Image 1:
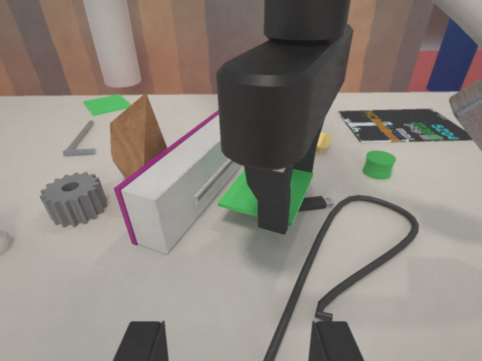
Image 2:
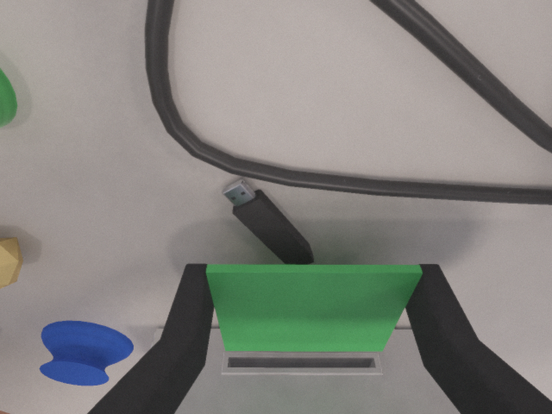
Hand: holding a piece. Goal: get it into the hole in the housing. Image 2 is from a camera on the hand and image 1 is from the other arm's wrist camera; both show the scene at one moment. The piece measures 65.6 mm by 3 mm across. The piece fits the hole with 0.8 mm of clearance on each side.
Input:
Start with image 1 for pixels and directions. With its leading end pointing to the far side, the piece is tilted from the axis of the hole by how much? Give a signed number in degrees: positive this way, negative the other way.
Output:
0
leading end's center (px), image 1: [236, 180]
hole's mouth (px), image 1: [218, 177]
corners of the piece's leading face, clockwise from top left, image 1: [251, 160], [251, 163], [217, 206], [217, 202]
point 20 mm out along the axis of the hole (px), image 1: [240, 182]
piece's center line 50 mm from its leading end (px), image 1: [296, 195]
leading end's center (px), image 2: [303, 347]
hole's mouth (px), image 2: [301, 362]
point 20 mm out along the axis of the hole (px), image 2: [303, 342]
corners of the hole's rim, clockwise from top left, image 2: [228, 357], [373, 357], [376, 368], [227, 367]
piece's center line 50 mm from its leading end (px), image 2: [312, 279]
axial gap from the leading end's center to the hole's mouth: 16.3 mm
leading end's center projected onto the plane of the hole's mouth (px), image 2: [301, 363]
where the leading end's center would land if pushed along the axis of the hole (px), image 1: [218, 176]
